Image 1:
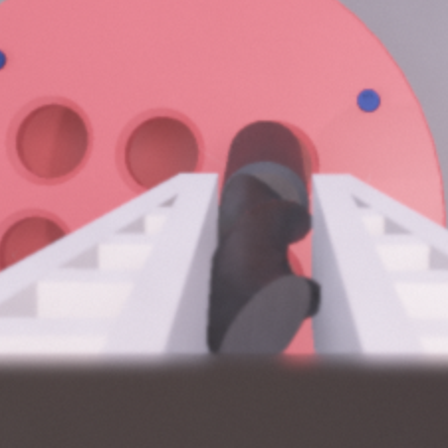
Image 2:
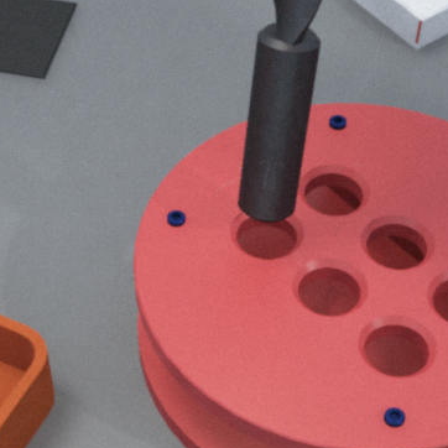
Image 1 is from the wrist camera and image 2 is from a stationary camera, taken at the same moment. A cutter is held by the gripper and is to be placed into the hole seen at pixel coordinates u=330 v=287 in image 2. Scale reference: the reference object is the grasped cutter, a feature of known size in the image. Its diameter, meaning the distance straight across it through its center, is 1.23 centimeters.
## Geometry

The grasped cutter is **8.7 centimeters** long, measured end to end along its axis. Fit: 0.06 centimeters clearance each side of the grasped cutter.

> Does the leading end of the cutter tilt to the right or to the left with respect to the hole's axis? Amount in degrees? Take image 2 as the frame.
3 degrees left
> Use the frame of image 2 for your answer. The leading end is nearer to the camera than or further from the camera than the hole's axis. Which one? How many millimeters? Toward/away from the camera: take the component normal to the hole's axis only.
12 mm further
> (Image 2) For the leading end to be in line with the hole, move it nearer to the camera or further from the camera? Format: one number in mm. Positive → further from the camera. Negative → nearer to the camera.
-12
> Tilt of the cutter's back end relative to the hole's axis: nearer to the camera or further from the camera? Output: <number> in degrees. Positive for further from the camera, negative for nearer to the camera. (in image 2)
16
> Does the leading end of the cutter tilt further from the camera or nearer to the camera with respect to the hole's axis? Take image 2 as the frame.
Nearer
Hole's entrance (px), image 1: x=159, y=153
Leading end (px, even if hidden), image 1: x=265, y=155
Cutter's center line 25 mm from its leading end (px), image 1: x=264, y=186
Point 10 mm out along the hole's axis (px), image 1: x=146, y=149
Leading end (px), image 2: x=265, y=210
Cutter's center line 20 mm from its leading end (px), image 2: x=277, y=124
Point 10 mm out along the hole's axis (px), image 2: x=334, y=255
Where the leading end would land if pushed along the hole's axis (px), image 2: x=263, y=236
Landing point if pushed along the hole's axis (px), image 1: x=271, y=158
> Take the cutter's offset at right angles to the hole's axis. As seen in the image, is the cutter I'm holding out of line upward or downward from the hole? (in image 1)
downward
